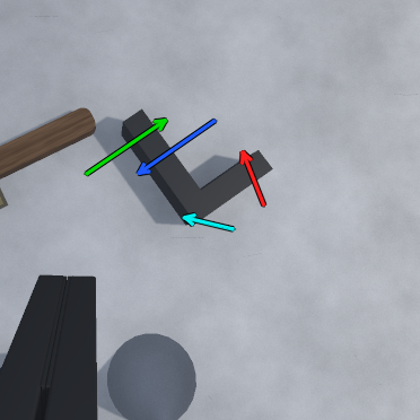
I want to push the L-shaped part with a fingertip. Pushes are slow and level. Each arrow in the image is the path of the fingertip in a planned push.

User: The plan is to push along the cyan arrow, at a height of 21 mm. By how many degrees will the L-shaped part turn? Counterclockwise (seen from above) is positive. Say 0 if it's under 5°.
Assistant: -19
